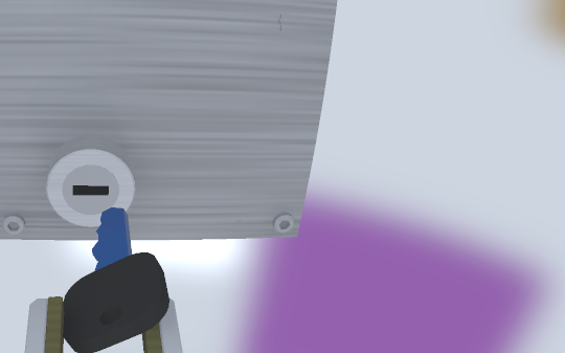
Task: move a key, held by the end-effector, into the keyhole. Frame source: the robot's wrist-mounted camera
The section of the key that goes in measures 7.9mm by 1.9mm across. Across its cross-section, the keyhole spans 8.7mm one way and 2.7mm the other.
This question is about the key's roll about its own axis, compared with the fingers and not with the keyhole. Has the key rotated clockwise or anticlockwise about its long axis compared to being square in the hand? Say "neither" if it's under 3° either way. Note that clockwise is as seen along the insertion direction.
anticlockwise

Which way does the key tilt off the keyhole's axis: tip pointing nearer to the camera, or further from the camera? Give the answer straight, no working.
further

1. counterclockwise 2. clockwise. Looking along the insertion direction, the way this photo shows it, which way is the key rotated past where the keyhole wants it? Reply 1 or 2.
1

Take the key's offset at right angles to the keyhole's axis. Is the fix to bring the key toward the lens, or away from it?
Away from the lens, 2.0 mm.
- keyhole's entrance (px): [90, 190]
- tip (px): [109, 213]
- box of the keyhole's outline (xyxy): [72, 185, 108, 195]
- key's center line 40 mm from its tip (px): [115, 331]
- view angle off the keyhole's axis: 29°
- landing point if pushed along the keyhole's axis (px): [107, 182]
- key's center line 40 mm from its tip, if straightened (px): [115, 342]
